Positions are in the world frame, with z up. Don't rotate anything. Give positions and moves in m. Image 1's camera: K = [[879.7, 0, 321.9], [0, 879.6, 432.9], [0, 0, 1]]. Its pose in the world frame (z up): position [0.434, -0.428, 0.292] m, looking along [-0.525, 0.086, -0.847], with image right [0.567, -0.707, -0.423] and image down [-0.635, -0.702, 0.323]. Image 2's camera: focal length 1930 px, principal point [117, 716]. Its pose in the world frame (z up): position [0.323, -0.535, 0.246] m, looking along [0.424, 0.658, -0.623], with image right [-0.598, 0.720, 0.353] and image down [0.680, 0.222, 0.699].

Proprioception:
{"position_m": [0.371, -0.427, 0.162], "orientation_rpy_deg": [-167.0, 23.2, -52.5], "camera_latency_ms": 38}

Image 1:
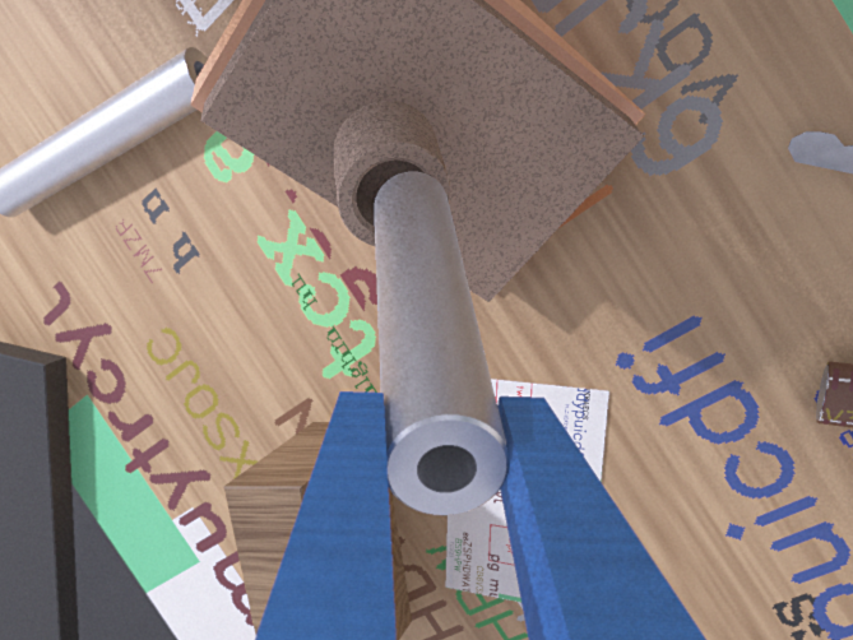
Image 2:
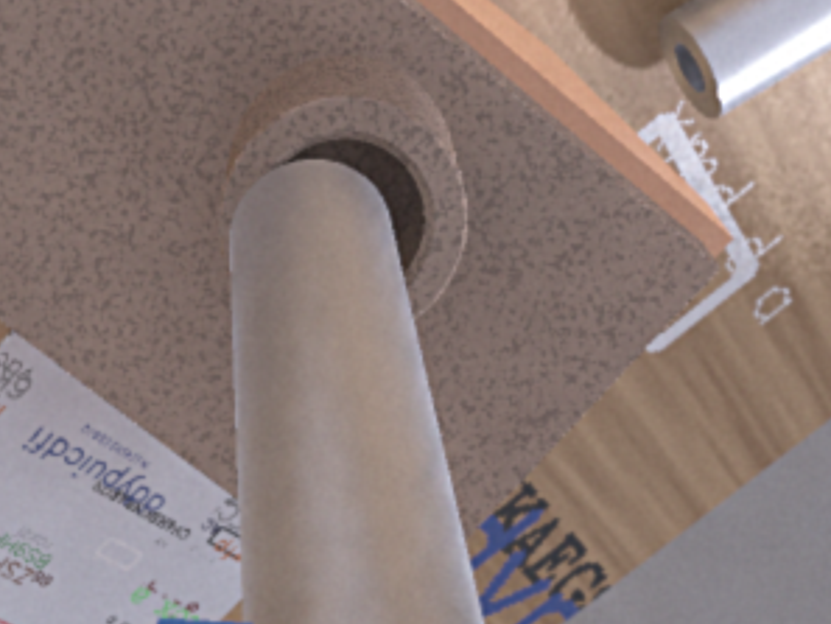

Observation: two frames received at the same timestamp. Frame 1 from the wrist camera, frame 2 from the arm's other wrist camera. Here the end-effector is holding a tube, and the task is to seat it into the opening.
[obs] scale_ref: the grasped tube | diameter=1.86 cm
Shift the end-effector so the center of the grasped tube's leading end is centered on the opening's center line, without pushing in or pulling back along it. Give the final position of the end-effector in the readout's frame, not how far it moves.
[0.369, -0.425, 0.164]
